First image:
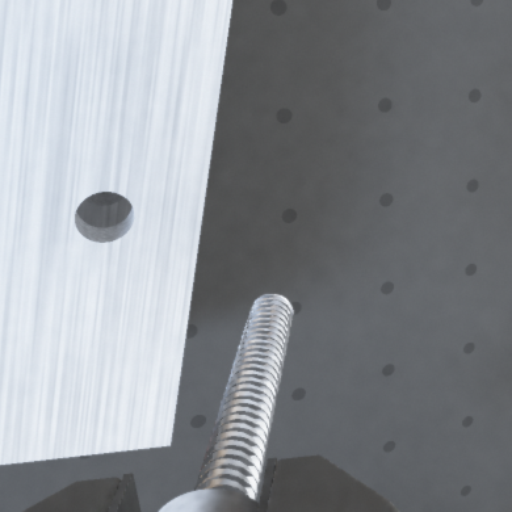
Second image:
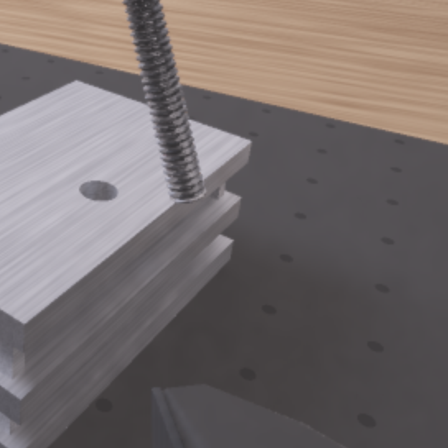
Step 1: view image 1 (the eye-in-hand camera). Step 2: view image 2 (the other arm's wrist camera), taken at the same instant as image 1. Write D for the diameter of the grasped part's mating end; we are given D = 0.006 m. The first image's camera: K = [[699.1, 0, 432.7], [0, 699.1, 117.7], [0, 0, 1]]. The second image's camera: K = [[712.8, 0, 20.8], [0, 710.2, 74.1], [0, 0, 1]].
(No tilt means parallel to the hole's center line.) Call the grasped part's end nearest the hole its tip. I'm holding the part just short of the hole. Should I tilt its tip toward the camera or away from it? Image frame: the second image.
Away from the camera.
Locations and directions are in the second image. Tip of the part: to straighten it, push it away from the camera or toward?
Away
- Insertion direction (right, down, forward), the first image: [-0.42, -0.24, 0.87]
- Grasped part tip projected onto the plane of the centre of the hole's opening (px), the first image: (254, 272)
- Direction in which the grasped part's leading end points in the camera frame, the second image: [0.26, 0.94, 0.22]
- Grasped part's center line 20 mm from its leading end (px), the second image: (160, 79)
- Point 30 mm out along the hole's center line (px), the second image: (112, 46)
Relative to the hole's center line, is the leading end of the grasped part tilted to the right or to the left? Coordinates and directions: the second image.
Right
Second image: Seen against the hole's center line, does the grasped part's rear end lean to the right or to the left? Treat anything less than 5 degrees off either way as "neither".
Left
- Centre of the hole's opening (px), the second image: (98, 190)
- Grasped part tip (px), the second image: (188, 195)
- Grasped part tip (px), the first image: (272, 310)
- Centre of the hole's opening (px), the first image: (105, 217)
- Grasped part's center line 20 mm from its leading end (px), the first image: (248, 404)
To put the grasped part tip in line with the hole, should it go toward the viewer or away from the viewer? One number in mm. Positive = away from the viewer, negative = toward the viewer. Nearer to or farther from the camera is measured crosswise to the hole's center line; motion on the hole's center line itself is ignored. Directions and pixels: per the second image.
17.9
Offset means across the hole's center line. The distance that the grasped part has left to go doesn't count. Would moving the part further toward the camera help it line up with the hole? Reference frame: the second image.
No
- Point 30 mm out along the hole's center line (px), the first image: (107, 324)
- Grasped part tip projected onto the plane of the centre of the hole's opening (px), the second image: (178, 259)
